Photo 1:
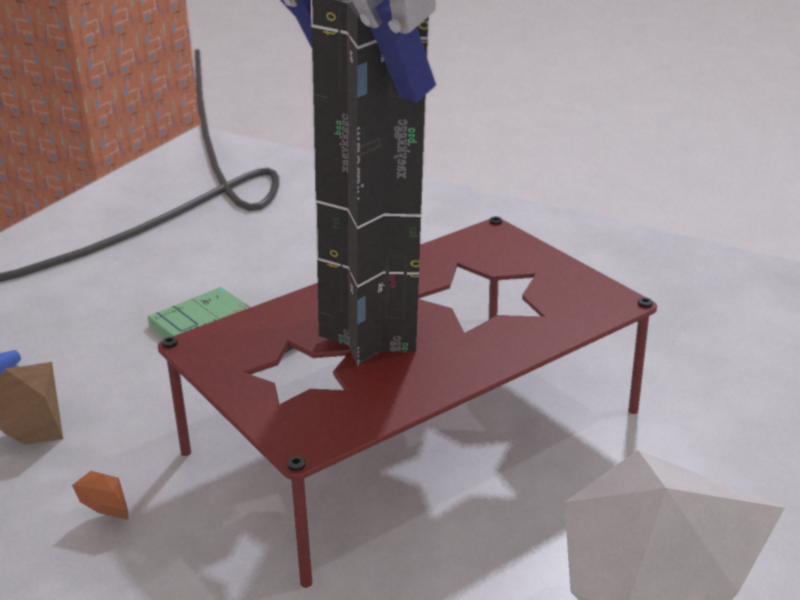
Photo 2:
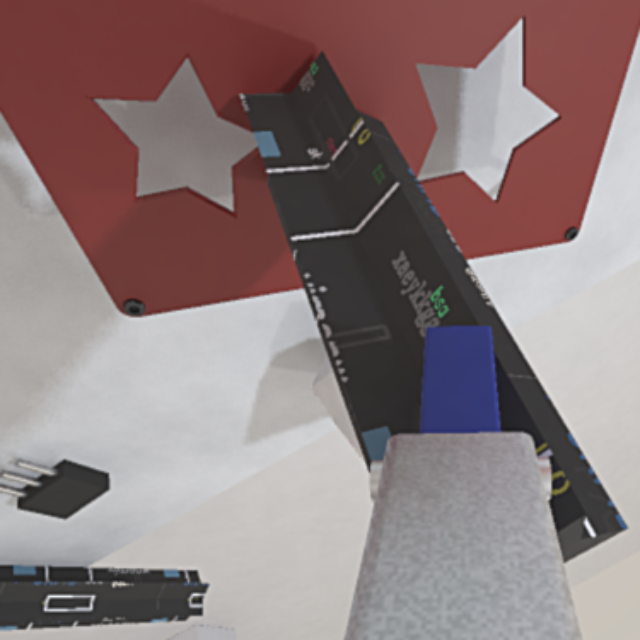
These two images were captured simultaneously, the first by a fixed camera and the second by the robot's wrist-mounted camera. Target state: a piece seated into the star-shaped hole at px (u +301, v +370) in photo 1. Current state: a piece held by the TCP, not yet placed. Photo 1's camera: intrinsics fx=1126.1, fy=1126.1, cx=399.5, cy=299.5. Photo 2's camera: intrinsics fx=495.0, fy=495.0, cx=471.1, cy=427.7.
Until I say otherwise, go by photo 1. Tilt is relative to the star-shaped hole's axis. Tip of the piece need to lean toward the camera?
Yes

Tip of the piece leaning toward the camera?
No

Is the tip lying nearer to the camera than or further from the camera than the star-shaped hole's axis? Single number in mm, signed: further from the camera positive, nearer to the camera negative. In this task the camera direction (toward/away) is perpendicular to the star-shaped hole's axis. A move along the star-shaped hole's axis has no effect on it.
21.8

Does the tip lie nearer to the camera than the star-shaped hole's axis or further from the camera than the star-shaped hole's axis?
further

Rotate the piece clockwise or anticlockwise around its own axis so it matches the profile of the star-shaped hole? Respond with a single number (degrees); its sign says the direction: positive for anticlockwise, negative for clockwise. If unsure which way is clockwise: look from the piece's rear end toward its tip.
-4

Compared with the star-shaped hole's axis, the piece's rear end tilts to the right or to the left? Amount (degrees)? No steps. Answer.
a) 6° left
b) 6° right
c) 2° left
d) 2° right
d

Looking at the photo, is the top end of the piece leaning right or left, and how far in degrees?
Right, 2°
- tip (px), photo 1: (371, 334)
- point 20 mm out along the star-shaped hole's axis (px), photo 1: (298, 330)
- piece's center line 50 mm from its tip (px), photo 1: (372, 236)
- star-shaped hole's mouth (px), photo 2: (187, 148)
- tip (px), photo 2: (313, 132)
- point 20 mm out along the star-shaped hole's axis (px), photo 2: (195, 181)
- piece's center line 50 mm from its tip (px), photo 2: (358, 227)
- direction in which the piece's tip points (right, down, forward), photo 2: [-0.39, -0.80, 0.46]
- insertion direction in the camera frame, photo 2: [-0.40, -0.76, 0.52]
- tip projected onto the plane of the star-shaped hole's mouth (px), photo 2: (312, 130)
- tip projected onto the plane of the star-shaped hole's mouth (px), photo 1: (371, 337)
